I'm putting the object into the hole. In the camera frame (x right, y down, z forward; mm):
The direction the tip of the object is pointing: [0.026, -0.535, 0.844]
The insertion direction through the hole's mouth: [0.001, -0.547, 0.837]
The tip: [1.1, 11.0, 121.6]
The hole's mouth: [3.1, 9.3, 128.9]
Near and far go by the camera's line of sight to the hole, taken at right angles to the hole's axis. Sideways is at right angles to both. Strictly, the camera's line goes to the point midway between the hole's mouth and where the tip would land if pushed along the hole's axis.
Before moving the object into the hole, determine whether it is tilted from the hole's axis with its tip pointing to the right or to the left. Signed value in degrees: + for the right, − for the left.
1
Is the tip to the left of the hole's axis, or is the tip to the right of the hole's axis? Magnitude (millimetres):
2 mm left
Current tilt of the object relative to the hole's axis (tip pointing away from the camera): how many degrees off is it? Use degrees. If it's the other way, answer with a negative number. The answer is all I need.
1
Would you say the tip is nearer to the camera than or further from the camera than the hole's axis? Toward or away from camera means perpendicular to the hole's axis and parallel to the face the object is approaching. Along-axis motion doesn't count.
Nearer
